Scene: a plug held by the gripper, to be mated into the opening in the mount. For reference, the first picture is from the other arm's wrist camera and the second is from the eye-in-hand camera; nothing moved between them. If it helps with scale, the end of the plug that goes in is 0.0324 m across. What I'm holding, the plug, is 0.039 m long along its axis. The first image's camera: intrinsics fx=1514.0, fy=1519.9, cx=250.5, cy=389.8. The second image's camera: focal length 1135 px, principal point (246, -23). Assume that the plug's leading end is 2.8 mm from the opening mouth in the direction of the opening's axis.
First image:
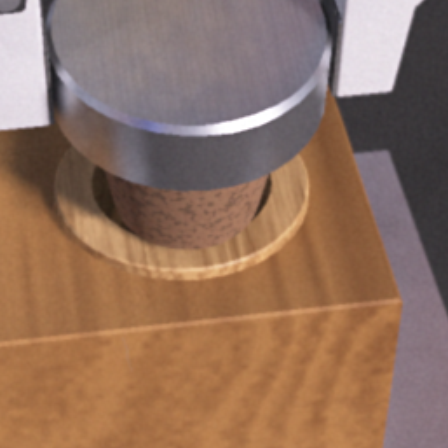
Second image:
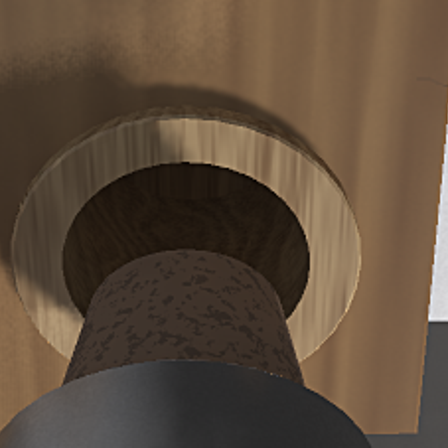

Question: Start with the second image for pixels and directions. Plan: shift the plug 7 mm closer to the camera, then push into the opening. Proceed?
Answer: Not yet. Swing the plug's tail end 7 degrees closer to the camera, pivoting on its leading end. Then make that move, and slide it straight in.
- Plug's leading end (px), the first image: (186, 193)
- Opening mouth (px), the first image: (181, 181)
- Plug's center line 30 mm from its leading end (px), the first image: (188, 68)
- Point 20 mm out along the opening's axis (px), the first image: (180, 92)
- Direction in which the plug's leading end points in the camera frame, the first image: [-0.05, 0.57, 0.82]
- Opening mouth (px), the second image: (186, 266)
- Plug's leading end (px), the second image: (185, 320)
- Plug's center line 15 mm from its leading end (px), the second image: (183, 416)
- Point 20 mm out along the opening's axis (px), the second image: (182, 377)
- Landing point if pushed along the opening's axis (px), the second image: (186, 306)
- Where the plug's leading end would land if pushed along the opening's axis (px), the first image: (186, 205)

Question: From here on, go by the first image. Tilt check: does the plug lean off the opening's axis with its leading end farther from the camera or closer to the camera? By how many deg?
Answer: Farther, 7 degrees

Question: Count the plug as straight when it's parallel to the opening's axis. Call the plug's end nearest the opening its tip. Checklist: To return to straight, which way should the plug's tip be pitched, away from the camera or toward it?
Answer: The tip should be pitched 7° toward the camera.

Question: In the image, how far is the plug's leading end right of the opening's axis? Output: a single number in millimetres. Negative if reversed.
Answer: 1
